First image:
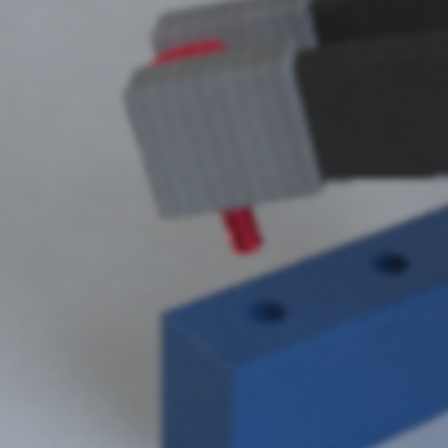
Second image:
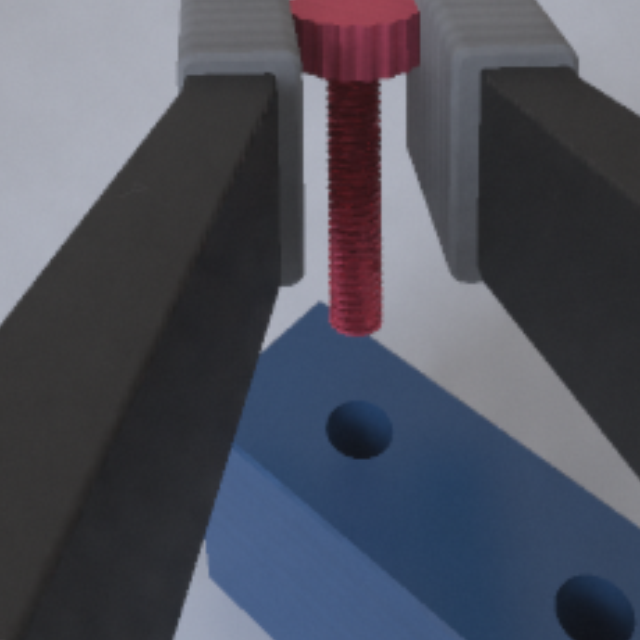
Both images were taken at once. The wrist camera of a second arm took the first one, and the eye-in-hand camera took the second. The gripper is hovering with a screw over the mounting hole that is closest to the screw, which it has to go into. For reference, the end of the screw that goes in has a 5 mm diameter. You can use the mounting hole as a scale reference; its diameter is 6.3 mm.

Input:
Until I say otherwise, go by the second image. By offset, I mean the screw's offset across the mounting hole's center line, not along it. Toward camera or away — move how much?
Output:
3.0 mm toward the camera.
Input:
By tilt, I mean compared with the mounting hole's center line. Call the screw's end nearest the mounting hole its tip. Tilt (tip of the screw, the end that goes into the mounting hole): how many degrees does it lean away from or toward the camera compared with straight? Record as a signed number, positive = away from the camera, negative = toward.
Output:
-19°
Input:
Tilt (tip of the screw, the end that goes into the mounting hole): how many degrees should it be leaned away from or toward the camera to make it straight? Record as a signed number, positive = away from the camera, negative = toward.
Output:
19°
